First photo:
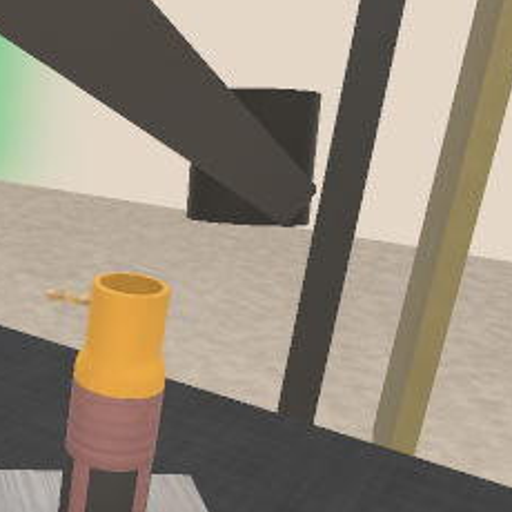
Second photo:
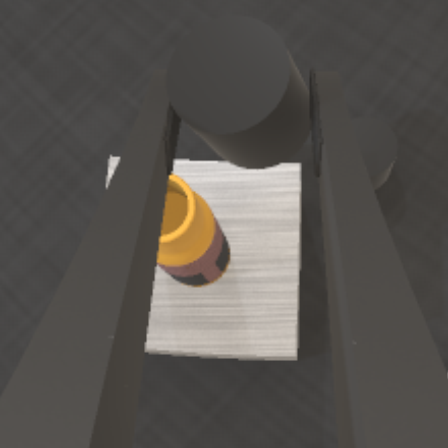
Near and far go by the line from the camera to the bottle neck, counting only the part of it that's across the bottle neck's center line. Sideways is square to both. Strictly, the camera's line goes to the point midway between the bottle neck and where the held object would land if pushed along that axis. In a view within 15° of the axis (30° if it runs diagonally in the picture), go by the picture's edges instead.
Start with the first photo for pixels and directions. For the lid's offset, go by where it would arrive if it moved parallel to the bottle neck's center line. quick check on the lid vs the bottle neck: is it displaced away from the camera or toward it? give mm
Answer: toward the camera, 19.7 mm
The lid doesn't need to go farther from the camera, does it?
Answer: Yes, it does.
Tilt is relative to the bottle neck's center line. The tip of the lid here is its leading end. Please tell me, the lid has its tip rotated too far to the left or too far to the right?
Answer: Too far to the right.
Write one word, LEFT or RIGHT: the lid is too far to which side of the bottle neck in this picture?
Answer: RIGHT
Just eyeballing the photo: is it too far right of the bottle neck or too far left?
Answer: It's too far right.
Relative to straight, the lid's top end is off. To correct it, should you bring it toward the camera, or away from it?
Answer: toward
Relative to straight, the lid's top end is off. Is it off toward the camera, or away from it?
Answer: away
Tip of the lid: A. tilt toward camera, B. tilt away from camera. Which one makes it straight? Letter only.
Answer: B
